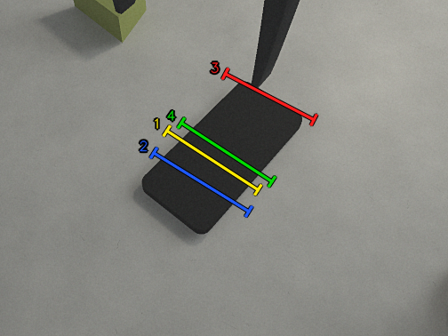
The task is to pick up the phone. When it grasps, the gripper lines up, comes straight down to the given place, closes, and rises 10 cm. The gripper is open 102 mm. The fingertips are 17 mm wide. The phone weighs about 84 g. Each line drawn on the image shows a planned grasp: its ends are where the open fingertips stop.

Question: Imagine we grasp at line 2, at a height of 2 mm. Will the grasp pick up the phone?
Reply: Yes.
